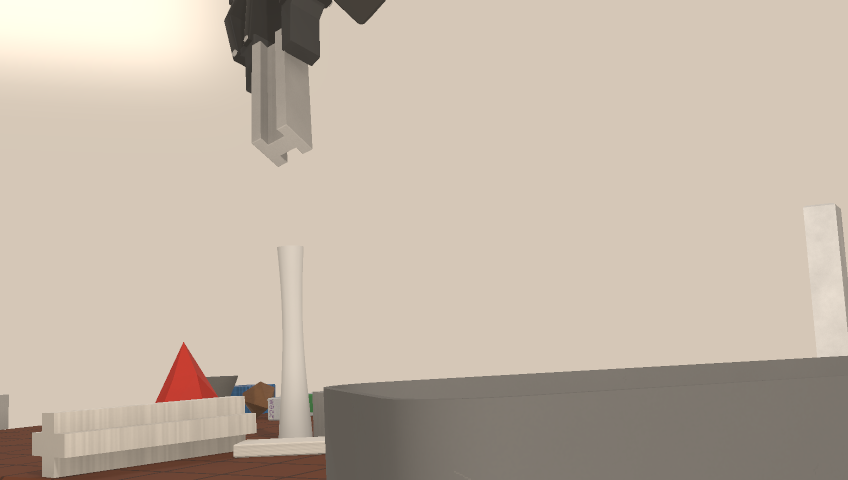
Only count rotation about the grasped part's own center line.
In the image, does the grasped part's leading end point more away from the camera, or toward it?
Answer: toward
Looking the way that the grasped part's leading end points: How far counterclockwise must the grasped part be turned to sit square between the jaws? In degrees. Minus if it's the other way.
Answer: -18.5
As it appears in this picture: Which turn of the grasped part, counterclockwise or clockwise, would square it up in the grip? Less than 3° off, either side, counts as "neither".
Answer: counterclockwise
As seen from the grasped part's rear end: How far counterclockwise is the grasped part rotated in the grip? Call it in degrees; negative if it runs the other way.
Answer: +18.5
